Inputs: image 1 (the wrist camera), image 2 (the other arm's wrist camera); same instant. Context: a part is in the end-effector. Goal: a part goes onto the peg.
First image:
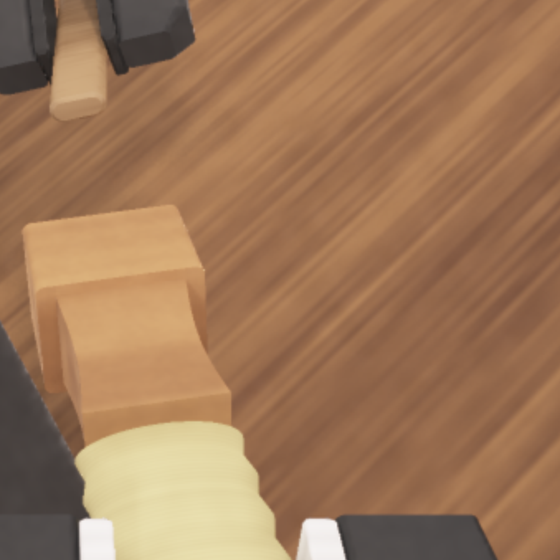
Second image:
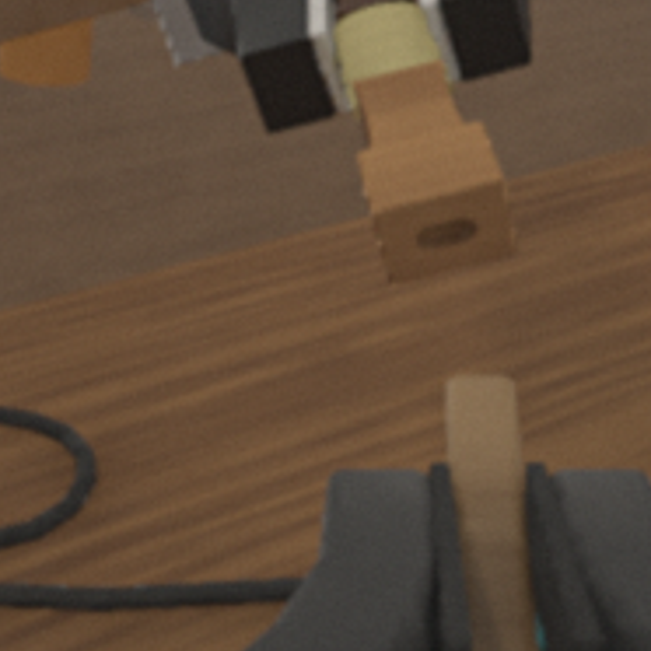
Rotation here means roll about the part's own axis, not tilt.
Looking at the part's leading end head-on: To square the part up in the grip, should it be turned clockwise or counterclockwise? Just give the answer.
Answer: Counterclockwise
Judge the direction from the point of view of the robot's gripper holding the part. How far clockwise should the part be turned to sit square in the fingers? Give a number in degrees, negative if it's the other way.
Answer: 5
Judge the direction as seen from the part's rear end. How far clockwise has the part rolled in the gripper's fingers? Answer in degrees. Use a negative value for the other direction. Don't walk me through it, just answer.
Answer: -5
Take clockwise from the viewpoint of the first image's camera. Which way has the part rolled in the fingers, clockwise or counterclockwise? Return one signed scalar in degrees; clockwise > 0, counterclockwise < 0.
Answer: -5
